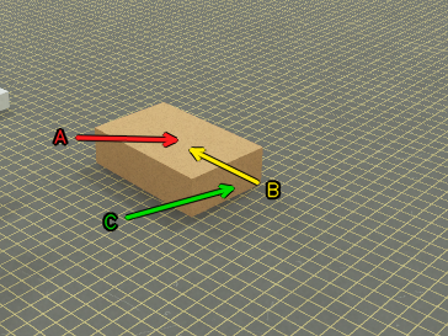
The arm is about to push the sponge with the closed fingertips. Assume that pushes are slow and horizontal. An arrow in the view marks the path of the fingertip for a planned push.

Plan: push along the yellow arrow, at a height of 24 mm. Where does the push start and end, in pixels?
From [257, 182] to [191, 150]

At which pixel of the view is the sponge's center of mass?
[176, 155]

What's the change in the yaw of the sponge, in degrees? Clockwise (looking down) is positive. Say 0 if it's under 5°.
0
